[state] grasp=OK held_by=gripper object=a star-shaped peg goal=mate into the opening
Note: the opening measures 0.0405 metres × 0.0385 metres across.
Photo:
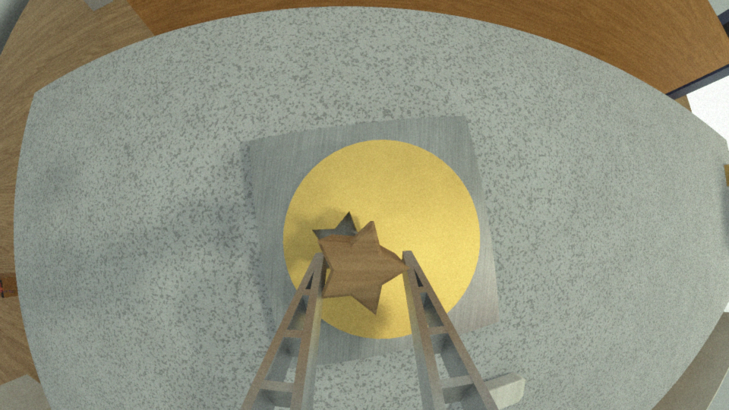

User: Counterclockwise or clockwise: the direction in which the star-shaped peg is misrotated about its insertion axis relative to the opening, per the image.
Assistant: clockwise
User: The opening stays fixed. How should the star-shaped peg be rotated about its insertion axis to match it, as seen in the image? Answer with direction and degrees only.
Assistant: counterclockwise 7.9 degrees
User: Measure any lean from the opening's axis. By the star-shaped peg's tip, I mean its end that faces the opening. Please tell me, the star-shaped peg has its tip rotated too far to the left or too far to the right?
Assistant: Too far to the right.
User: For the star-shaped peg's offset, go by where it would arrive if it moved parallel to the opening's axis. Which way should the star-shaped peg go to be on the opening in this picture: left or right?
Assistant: left
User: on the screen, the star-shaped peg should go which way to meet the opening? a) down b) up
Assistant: b
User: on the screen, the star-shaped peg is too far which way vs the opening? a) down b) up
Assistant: a
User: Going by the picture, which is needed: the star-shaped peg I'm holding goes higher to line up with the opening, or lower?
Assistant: higher
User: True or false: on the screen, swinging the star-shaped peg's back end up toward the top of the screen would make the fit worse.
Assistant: False
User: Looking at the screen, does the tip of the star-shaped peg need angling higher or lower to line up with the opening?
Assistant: Lower
